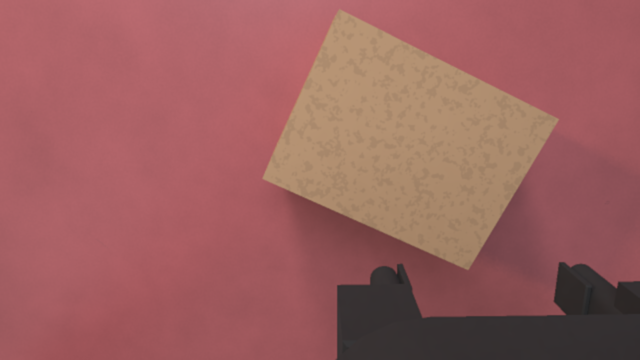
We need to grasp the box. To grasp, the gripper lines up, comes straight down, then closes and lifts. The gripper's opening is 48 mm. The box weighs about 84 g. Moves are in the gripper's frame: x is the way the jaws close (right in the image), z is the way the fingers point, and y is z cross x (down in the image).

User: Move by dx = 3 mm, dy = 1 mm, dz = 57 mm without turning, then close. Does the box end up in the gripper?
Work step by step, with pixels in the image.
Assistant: Open fingertips: [385, 222] and [497, 220]
Their height above the table: 38 mm
Way in: a finger hits the box at [388, 234].
Answer: No.

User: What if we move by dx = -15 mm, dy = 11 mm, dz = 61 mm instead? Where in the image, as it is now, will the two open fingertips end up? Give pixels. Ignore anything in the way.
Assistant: [343, 240] and [451, 239]

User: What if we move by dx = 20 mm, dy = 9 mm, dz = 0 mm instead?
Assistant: [463, 308] and [614, 306]

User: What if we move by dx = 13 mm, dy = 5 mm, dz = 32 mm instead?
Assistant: [420, 255] and [546, 254]

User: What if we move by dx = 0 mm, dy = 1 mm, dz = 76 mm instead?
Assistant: [373, 208] and [476, 207]
